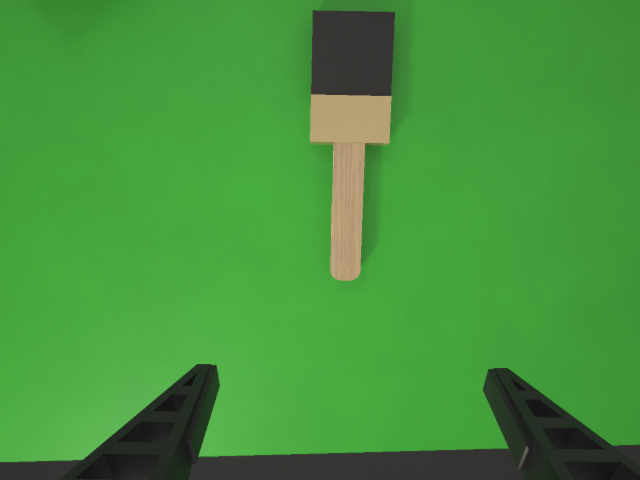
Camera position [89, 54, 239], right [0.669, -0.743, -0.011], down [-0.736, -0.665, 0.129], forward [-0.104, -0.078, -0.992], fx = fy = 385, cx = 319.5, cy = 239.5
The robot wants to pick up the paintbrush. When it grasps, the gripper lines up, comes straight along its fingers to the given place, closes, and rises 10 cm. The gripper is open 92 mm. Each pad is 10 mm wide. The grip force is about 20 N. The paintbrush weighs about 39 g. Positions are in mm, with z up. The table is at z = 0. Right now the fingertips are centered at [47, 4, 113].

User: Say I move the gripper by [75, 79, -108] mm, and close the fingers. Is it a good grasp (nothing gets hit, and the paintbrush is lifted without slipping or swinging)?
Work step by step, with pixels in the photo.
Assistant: Open fingertips: [247, 113] and [404, 114]
Their height above the table: 5 mm
Way in: clear.
The fingers overlap it by 10 mm from their tips.
Width at the pads: 45 mm
Once gripped, the pads press on it head-on.
Weight: about 39 g
Center of mass: [349, 130]
The pads can hold that.
Answer: Yes.

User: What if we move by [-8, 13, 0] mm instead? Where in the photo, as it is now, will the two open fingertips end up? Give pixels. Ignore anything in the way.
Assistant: [175, 365] and [441, 369]

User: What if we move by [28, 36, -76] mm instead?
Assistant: [240, 225] and [414, 227]
